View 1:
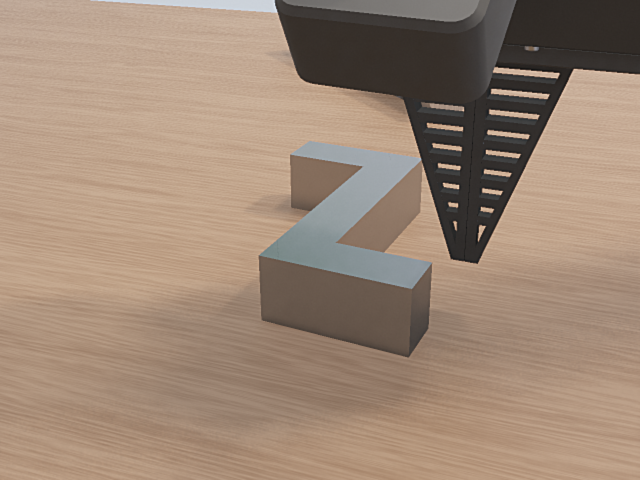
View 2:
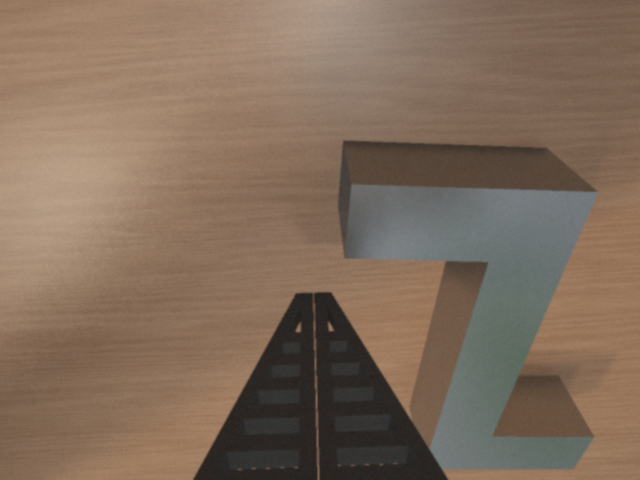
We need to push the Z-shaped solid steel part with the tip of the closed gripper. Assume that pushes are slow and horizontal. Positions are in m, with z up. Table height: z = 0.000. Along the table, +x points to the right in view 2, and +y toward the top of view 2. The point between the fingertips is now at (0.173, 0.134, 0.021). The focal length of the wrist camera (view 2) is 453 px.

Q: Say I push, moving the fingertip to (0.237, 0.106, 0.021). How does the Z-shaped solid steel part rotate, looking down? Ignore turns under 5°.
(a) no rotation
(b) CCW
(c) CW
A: a

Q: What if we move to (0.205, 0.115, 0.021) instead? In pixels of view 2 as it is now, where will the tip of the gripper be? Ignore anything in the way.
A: (419, 343)

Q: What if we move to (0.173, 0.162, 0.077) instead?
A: (319, 409)
